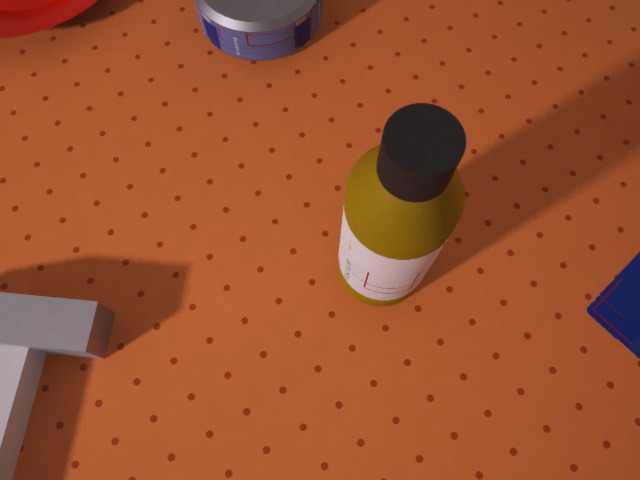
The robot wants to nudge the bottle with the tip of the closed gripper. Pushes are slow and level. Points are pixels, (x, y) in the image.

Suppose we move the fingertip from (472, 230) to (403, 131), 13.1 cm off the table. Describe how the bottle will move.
It starts to tip over.
